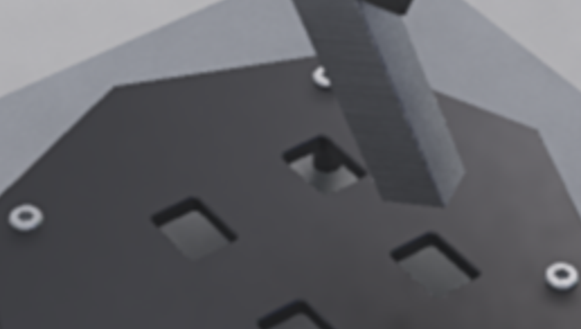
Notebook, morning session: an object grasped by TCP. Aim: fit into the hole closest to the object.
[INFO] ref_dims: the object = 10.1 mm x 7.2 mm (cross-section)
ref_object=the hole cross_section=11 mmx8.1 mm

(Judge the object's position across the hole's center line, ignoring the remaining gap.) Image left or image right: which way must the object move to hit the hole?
Image right
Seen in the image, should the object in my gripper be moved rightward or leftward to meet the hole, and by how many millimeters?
Rightward, 2 mm
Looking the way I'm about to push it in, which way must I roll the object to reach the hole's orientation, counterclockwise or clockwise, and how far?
Clockwise, 26°.
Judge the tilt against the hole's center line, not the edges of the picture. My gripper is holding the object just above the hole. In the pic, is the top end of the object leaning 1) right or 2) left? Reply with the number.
2
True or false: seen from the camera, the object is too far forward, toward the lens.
False
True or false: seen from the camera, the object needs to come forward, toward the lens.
True
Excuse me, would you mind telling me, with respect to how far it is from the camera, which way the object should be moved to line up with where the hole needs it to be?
Nearer the camera
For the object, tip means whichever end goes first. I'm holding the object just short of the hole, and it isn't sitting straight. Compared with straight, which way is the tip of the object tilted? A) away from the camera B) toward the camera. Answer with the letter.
A
